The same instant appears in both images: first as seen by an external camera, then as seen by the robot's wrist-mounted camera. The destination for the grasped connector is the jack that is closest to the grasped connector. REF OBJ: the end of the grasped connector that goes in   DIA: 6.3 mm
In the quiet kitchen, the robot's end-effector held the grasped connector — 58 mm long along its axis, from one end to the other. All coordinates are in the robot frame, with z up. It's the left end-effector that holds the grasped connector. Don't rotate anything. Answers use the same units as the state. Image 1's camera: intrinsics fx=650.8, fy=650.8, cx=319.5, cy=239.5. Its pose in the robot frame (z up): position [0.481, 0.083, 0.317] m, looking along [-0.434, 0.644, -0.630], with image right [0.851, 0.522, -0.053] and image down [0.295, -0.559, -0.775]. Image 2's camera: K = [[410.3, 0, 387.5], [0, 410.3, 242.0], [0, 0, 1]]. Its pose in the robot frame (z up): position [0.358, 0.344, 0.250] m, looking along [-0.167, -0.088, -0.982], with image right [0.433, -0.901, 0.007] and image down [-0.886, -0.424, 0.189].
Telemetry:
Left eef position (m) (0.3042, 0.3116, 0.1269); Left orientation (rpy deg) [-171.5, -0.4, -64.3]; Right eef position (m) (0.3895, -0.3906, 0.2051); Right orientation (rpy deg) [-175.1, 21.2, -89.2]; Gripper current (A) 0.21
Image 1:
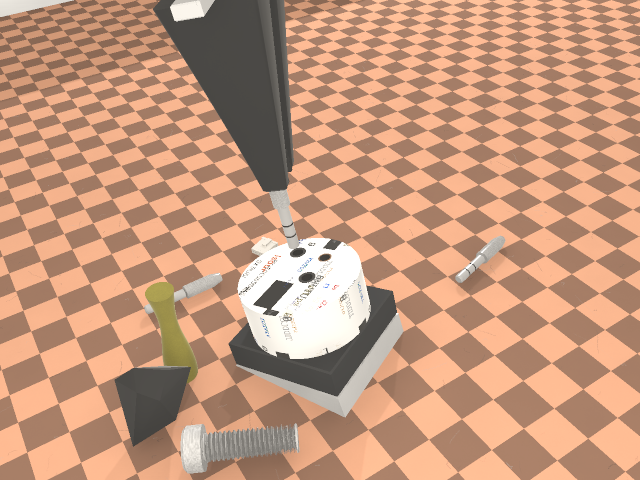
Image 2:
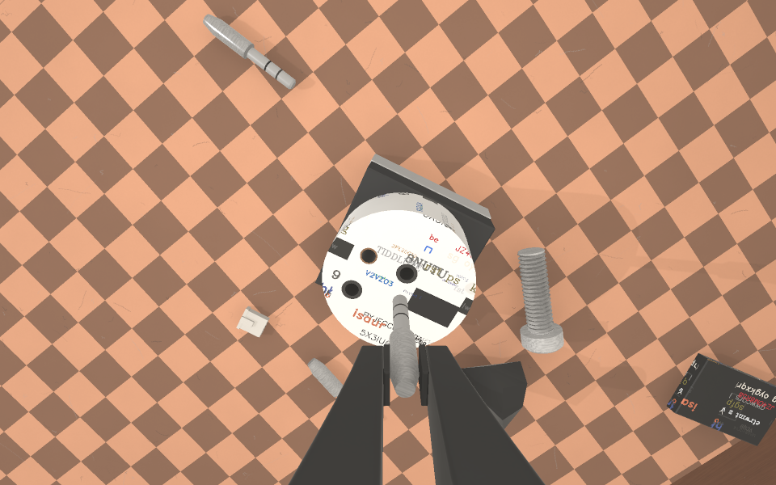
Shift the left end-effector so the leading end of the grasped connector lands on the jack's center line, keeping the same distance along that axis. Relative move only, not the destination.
(0.0035, -0.0008, 0.0007)

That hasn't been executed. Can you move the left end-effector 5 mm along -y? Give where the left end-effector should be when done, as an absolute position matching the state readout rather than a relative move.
(0.3042, 0.3066, 0.1269)
